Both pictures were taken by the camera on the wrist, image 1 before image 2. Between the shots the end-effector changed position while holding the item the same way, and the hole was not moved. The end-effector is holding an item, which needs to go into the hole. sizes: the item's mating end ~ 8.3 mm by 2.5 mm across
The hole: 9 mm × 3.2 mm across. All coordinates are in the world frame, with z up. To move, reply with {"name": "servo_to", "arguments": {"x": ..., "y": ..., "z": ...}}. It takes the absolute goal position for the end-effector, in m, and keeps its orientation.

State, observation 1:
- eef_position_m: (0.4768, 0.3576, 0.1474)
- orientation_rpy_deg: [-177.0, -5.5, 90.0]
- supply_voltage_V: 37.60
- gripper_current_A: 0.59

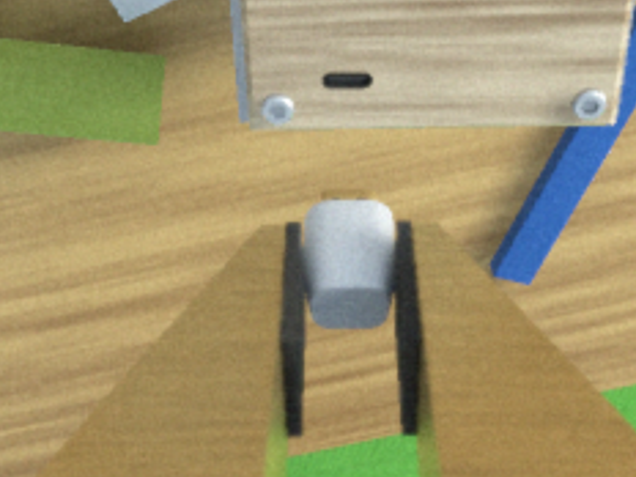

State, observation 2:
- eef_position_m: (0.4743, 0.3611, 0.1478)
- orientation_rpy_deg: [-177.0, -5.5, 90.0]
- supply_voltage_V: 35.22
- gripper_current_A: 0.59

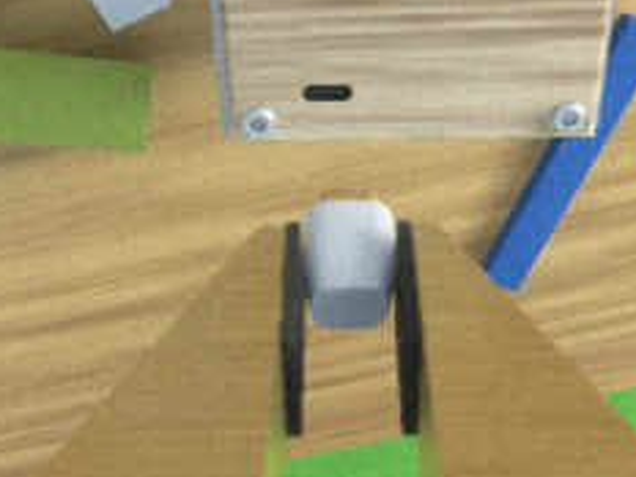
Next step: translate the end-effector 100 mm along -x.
{"name": "servo_to", "arguments": {"x": 0.3743, "y": 0.3611, "z": 0.1478}}
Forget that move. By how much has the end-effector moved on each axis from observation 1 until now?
(-0.0025, 0.0035, 0.0004)
